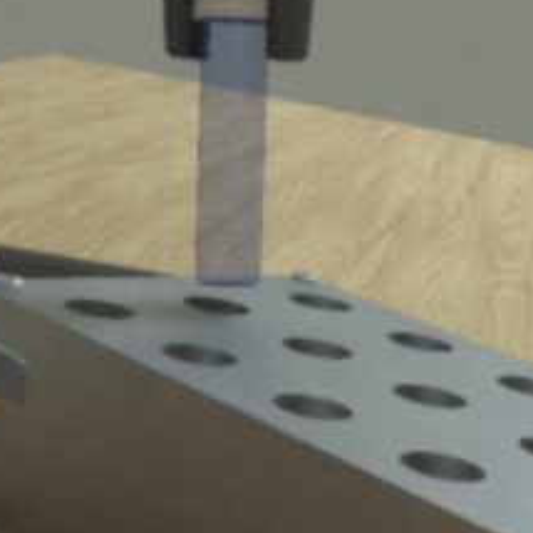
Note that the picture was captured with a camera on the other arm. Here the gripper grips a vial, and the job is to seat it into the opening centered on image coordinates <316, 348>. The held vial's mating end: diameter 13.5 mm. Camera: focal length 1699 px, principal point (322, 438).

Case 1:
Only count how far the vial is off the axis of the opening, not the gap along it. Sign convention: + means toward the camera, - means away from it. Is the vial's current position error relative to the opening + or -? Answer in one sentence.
The error is -.
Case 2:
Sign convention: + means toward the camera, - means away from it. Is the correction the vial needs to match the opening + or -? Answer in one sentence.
The correction is +.
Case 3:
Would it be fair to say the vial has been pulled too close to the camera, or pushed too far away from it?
pushed
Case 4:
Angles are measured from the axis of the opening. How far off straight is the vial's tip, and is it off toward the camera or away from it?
8°, toward the camera
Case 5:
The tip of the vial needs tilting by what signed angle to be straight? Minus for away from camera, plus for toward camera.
-8°
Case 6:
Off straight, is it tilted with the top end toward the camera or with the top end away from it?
Top away
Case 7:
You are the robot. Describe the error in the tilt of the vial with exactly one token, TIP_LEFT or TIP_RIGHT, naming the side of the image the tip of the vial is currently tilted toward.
TIP_RIGHT
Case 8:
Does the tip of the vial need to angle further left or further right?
Further left
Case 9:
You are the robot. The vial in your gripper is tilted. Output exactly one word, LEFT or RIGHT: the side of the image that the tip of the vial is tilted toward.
RIGHT
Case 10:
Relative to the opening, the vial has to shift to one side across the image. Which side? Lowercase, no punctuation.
right
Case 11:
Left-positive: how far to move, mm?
-20 mm
